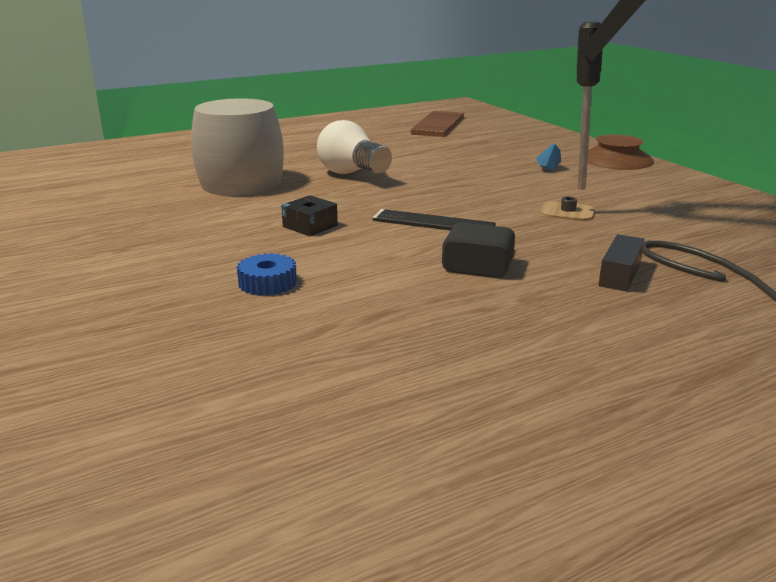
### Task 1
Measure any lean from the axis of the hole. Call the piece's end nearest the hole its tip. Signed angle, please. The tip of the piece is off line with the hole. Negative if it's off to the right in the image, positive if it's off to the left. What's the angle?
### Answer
-3°
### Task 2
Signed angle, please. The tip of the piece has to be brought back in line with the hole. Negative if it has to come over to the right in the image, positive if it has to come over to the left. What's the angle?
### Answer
3°
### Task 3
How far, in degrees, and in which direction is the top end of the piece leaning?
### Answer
3° to the left
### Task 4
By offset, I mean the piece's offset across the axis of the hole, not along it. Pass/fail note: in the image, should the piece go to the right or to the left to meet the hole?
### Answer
To the left
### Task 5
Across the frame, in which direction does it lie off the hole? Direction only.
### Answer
right
